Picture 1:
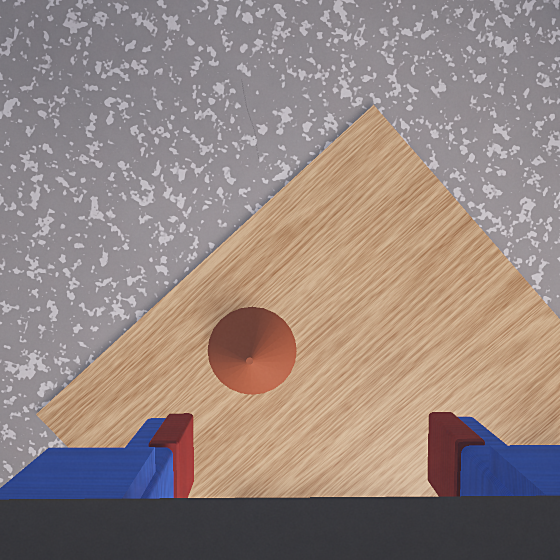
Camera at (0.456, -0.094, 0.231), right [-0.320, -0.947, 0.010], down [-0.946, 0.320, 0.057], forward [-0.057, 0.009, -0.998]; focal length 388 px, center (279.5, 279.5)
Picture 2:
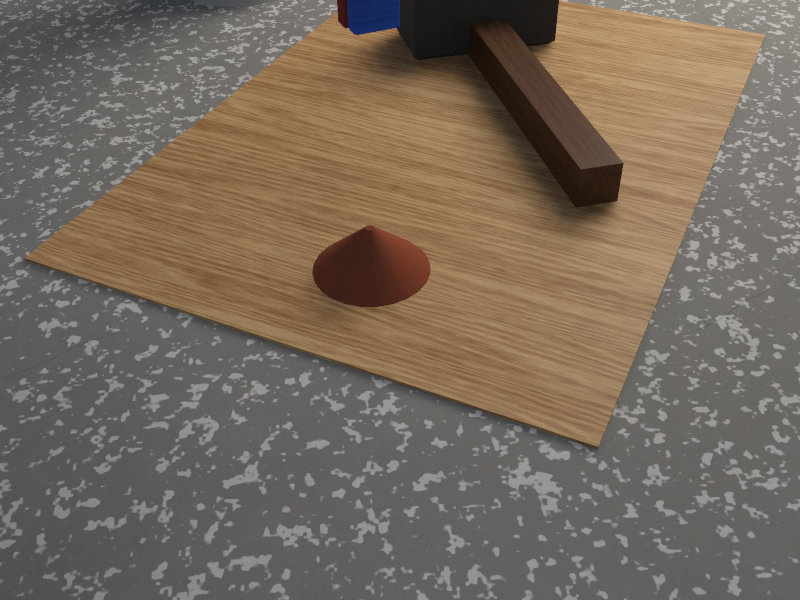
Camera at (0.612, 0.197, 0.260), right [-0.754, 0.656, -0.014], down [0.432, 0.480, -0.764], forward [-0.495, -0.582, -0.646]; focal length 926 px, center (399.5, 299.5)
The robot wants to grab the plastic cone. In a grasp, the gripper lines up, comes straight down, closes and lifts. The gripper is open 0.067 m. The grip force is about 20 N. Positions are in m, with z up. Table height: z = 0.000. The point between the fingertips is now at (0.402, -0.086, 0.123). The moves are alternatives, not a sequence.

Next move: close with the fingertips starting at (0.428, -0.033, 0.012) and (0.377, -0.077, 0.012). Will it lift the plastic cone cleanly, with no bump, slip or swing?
No.

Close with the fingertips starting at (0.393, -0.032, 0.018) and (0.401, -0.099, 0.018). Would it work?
No.

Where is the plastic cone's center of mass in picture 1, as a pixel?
(251, 353)

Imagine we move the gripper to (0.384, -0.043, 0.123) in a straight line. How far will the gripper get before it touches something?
All the way
